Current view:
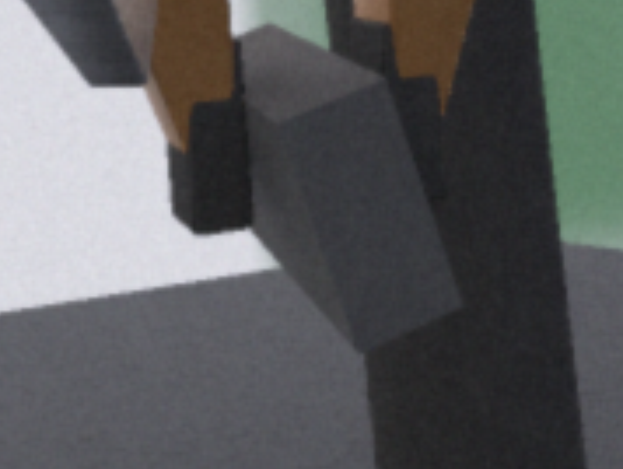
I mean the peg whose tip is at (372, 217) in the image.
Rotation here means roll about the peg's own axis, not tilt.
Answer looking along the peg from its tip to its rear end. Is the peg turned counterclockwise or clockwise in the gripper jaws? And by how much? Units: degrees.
counterclockwise, 16.1°
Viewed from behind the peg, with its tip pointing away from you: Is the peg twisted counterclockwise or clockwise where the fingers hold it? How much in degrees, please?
clockwise, 16.1°
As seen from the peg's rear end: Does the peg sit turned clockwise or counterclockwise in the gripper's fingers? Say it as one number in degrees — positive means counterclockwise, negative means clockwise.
-16.1
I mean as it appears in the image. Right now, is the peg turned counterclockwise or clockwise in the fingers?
counterclockwise
